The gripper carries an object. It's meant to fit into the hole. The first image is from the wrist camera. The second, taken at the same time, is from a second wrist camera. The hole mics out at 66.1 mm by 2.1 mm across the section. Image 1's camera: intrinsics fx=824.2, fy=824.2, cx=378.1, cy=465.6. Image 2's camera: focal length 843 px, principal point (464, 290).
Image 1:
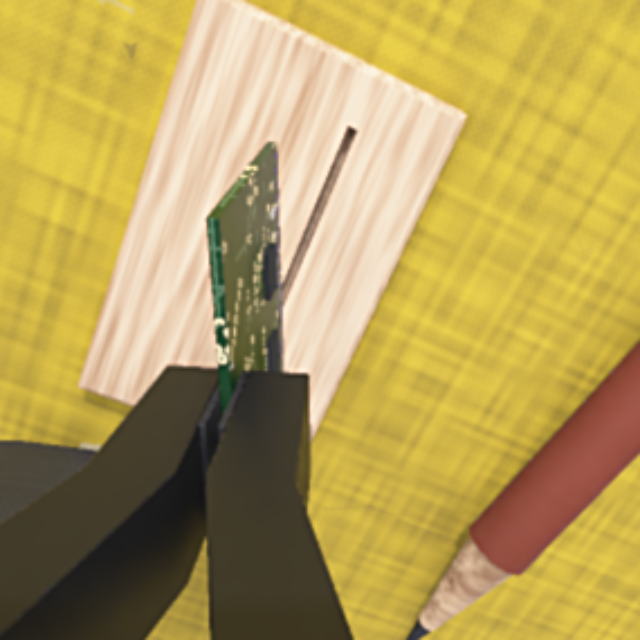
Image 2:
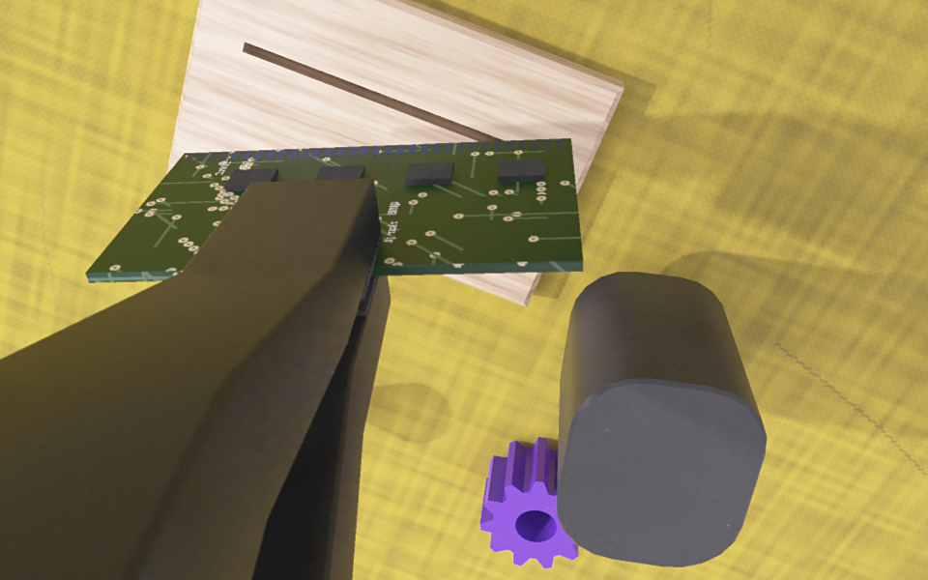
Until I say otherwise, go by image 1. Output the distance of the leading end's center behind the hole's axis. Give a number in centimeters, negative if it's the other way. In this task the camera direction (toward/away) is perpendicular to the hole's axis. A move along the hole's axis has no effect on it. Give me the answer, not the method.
0.0
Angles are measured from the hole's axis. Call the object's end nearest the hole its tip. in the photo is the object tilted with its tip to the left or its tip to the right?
right
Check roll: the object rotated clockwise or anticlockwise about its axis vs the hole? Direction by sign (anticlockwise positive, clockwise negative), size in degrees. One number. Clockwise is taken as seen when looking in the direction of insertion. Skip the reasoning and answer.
+23
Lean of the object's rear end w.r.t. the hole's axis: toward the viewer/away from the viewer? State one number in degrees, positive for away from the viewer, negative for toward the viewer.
+3
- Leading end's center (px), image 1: (279, 340)
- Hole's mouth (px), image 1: (286, 287)
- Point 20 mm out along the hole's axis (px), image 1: (282, 324)
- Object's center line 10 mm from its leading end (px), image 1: (268, 366)
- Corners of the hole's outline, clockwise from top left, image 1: (346, 129), (356, 134), (236, 419), (227, 416)
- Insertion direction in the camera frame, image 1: [-0.06, -0.52, 0.85]
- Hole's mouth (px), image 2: (402, 107)
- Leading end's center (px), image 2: (374, 149)
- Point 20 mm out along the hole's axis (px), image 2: (382, 136)
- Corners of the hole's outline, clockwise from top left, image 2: (247, 42), (558, 160), (554, 170), (245, 53)
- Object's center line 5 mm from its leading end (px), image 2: (369, 162)
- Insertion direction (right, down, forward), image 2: [0.12, -0.44, 0.89]
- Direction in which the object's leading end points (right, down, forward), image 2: [0.07, -0.55, 0.83]
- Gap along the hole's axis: 2.7 cm
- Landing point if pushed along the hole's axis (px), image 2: (403, 108)
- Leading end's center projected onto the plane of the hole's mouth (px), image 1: (285, 287)
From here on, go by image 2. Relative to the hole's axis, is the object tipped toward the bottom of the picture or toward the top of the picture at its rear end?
Down
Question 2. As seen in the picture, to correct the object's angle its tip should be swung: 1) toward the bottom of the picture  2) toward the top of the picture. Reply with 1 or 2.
1
